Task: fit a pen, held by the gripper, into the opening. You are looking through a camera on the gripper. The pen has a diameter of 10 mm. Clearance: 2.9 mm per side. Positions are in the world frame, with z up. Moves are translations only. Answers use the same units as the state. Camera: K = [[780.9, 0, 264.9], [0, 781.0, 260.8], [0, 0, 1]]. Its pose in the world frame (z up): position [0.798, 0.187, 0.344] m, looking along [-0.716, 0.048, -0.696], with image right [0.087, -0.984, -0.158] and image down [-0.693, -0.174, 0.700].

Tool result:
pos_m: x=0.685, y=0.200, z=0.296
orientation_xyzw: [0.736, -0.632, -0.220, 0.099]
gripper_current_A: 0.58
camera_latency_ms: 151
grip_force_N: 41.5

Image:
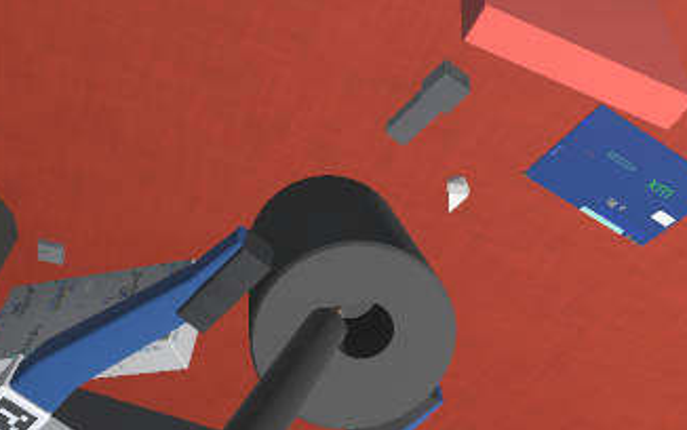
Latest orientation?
[0.736, -0.632, -0.220, 0.099]
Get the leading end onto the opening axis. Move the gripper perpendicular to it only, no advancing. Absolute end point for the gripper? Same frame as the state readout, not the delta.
x=0.680, y=0.193, z=0.298
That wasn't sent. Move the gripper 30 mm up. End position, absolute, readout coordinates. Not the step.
x=0.685, y=0.200, z=0.326
